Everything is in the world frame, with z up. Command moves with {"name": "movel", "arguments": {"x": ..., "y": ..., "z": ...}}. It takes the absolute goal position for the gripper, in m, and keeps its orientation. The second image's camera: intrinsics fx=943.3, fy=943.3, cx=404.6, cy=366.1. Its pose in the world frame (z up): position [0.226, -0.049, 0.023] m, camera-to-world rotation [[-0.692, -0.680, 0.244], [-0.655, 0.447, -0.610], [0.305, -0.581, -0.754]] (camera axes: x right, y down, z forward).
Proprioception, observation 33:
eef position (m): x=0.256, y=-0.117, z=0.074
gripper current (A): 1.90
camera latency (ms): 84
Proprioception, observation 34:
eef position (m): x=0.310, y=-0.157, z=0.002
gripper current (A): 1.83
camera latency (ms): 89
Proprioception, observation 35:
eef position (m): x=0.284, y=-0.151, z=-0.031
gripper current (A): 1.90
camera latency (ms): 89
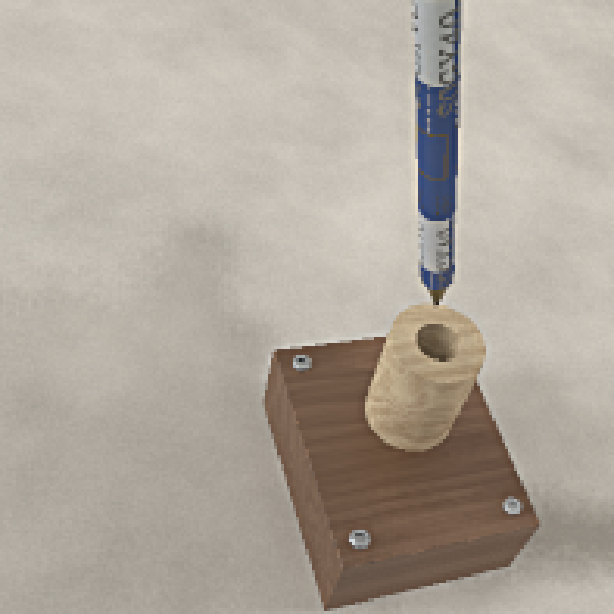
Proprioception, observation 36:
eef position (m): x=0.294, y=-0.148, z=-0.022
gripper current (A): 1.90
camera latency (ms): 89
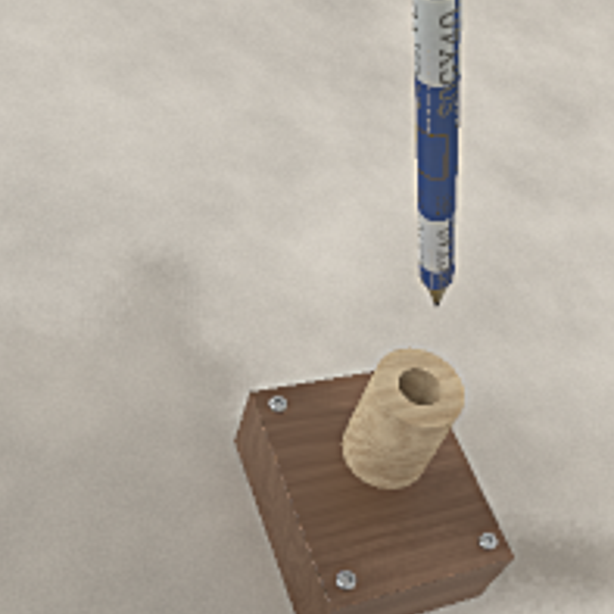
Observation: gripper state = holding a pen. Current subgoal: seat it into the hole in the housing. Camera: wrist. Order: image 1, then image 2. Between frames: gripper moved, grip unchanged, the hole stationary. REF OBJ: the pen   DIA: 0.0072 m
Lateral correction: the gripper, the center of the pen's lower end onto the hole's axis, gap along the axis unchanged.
{"name": "movel", "arguments": {"x": 0.286, "y": -0.141, "z": -0.022}}

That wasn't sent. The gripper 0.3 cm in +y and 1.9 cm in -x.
{"name": "movel", "arguments": {"x": 0.275, "y": -0.145, "z": -0.022}}
